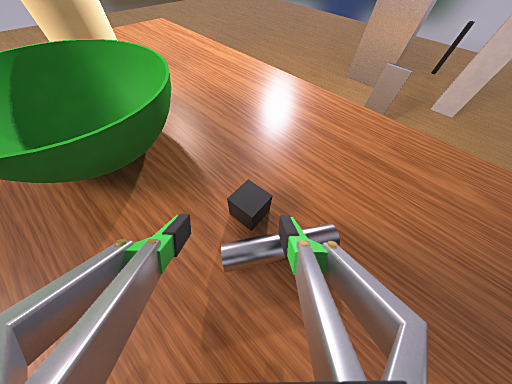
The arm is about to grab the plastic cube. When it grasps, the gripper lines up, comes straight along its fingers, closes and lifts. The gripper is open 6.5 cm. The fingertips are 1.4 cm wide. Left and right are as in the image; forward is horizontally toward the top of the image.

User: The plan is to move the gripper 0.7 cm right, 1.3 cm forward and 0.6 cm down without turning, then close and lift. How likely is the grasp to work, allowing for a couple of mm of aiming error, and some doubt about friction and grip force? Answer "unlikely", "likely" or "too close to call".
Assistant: unlikely

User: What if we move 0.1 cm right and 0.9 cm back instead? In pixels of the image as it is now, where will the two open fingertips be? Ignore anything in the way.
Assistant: (189, 235) and (280, 236)

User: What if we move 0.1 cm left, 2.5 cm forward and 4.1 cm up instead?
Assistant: (180, 160) and (283, 163)

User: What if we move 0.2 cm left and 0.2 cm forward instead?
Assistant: (189, 221) and (276, 223)

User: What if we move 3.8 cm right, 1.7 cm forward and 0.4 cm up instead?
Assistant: (243, 202) and (326, 204)

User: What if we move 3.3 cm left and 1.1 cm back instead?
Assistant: (139, 238) and (232, 239)

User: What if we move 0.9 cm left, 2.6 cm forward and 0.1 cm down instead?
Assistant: (186, 194) and (265, 196)
